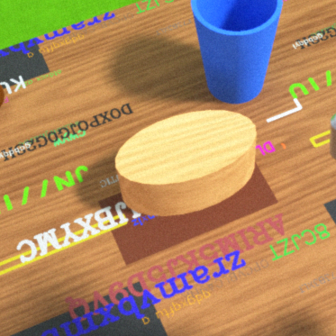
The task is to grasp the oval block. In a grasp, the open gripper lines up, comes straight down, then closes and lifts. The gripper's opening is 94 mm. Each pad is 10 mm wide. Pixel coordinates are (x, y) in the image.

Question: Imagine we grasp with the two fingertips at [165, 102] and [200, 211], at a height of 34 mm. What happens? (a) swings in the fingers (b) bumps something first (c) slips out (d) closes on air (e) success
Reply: e
